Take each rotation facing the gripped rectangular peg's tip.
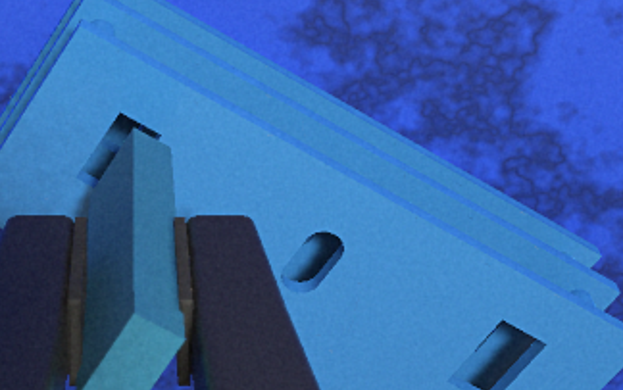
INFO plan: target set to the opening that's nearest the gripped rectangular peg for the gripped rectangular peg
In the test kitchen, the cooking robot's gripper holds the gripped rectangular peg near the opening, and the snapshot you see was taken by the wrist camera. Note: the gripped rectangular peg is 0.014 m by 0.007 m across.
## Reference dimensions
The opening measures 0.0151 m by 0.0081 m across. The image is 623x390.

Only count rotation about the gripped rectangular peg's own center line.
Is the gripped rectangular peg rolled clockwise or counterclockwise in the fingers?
counterclockwise
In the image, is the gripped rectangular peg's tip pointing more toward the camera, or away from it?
away
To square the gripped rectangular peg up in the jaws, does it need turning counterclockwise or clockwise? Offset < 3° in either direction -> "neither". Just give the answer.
clockwise
